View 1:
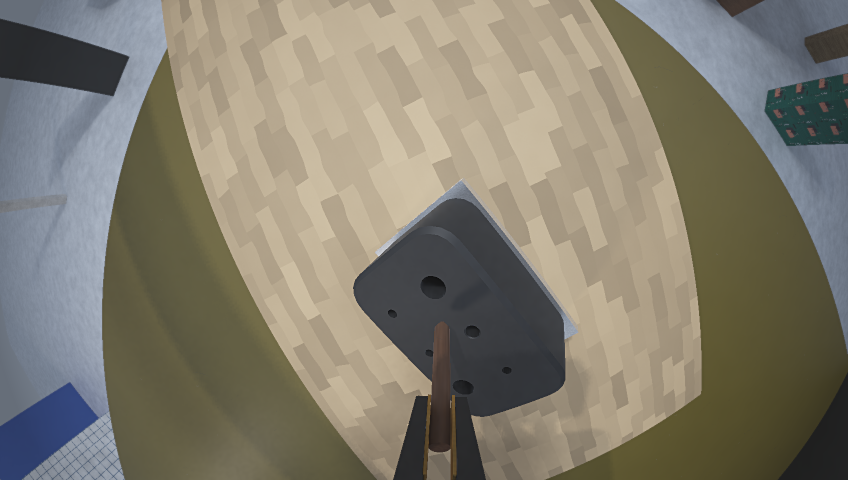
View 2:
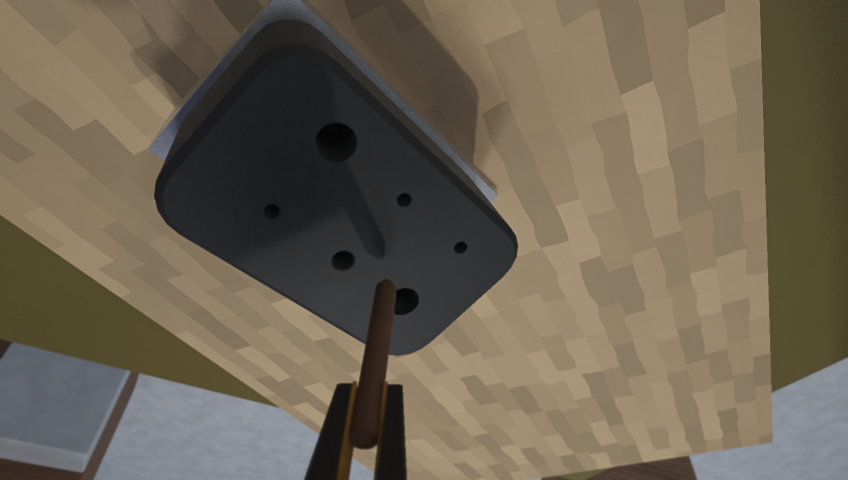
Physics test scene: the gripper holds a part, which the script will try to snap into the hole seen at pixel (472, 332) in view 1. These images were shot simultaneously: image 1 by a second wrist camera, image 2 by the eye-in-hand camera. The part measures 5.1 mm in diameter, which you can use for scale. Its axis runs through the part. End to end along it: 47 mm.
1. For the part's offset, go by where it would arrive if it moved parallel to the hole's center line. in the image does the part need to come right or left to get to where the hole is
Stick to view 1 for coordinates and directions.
right
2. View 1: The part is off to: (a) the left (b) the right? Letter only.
a
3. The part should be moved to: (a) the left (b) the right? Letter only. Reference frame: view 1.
b
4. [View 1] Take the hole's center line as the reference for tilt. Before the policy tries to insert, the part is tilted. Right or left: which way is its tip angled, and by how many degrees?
Left, 16 degrees
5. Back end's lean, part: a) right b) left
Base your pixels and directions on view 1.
a
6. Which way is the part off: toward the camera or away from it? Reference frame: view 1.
Toward the camera, 3 mm.
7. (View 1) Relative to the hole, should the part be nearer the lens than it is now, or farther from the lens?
Farther
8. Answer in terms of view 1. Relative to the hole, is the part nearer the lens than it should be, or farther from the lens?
Nearer
